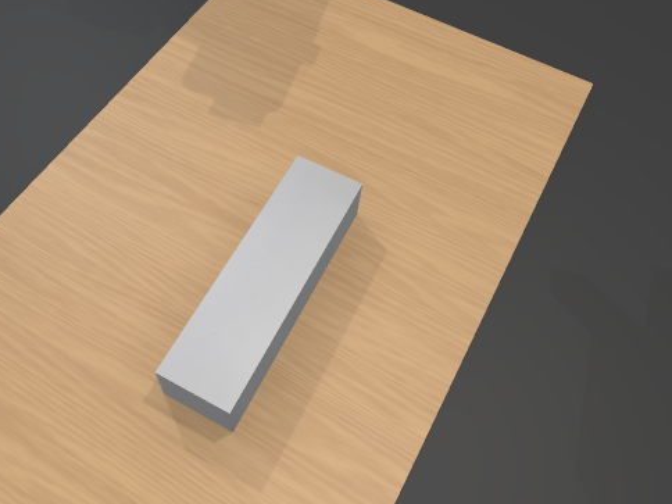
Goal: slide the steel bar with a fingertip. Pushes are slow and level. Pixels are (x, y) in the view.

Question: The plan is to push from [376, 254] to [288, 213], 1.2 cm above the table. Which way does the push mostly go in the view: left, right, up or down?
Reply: left

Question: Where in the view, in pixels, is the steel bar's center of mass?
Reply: [267, 284]

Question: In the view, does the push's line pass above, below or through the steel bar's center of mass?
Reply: Above it

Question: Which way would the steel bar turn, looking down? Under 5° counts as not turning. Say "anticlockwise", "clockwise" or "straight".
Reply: anticlockwise
